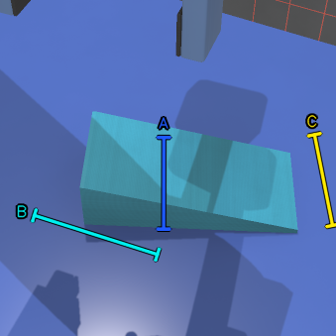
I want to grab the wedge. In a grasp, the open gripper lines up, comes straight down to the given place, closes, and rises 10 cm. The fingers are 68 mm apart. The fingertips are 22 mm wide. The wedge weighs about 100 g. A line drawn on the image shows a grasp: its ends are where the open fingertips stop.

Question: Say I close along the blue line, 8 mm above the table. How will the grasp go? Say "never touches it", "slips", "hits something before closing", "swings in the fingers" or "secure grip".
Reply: secure grip
